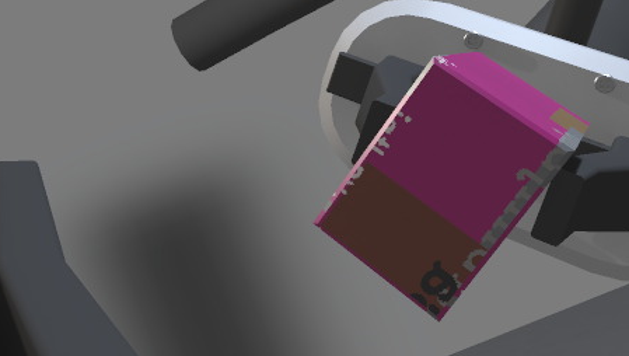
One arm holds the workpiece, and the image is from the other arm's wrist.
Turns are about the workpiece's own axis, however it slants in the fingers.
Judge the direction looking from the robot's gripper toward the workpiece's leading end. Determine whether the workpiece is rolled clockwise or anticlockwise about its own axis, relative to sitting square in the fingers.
anticlockwise

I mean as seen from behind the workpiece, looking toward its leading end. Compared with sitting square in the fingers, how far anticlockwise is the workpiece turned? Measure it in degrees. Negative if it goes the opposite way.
+15

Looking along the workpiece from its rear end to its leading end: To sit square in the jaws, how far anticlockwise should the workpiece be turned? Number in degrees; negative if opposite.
-15

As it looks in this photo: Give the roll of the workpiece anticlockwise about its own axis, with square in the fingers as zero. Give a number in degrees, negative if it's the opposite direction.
-15
